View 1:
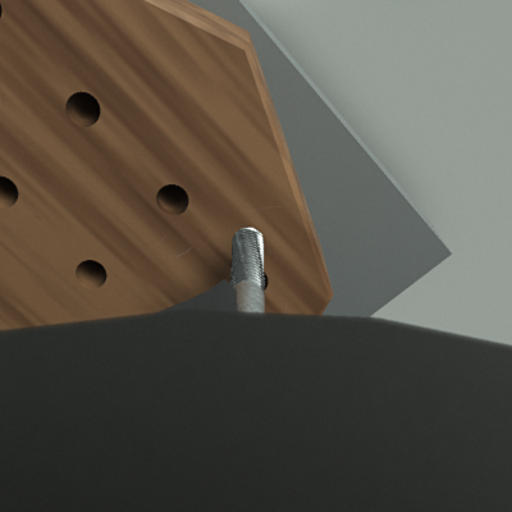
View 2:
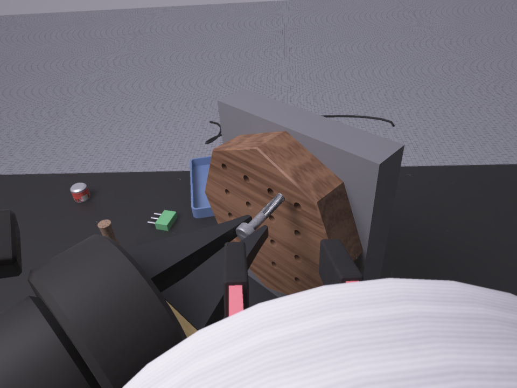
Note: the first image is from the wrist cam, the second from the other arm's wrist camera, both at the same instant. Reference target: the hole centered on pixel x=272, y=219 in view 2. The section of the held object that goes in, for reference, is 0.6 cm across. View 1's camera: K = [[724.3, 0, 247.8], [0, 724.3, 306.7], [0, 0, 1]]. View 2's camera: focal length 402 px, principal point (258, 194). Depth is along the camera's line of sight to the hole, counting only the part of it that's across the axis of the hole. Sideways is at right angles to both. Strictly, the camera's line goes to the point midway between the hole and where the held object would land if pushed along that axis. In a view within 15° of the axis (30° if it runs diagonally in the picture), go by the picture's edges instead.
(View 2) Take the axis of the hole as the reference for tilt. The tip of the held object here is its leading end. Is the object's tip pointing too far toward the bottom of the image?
No
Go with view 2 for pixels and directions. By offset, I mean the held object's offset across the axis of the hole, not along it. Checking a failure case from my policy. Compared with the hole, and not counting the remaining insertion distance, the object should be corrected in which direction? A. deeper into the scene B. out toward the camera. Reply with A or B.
A
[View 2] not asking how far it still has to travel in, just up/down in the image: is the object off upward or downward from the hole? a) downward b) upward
b
